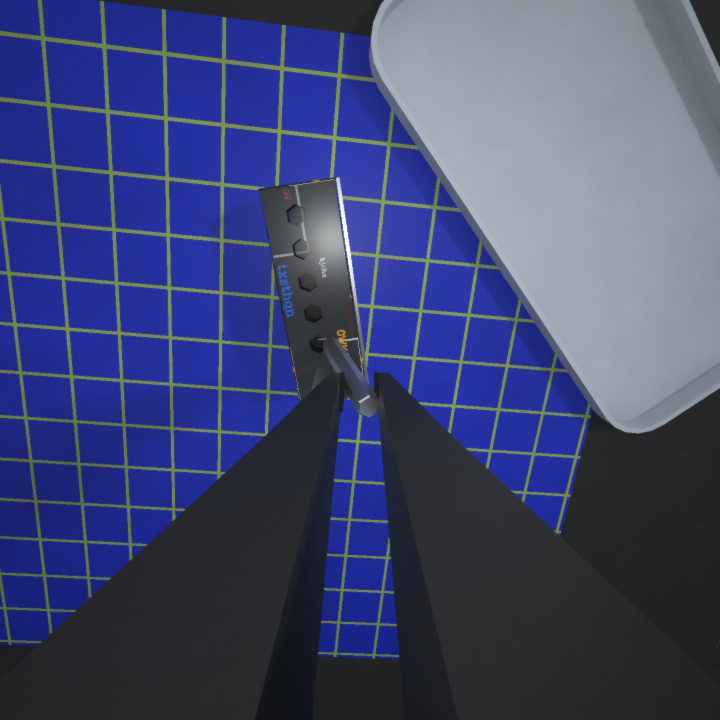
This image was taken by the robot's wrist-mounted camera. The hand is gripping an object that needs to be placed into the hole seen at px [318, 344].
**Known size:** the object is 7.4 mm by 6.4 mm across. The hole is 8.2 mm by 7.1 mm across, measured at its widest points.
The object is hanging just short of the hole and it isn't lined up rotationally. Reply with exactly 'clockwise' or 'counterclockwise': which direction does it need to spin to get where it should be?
counterclockwise
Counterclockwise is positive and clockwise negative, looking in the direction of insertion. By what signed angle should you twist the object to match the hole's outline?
+8°
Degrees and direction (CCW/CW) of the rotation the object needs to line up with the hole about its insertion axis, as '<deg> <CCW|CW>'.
8 CCW
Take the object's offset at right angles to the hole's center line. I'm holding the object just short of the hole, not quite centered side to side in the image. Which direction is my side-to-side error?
Rightward.
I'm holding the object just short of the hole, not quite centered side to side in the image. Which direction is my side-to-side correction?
Leftward.
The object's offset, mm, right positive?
5.2 mm
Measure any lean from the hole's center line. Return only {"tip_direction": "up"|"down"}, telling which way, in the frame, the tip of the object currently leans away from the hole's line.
{"tip_direction": "up"}
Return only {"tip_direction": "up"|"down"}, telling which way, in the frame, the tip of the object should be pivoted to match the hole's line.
{"tip_direction": "down"}
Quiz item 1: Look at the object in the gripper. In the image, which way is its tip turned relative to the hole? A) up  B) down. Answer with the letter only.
A
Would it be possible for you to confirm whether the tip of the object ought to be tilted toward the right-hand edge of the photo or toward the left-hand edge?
It ought to be tilted toward the right-hand edge.
